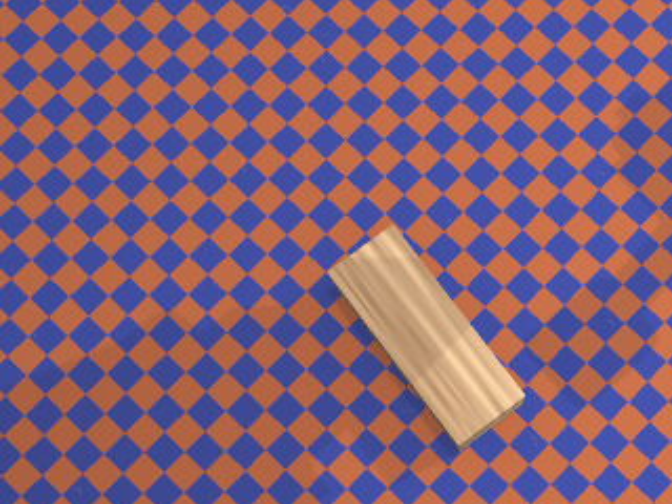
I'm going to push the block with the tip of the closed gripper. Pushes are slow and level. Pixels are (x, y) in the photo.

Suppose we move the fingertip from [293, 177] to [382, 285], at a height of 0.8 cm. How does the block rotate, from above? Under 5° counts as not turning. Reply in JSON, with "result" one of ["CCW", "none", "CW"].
{"result": "none"}
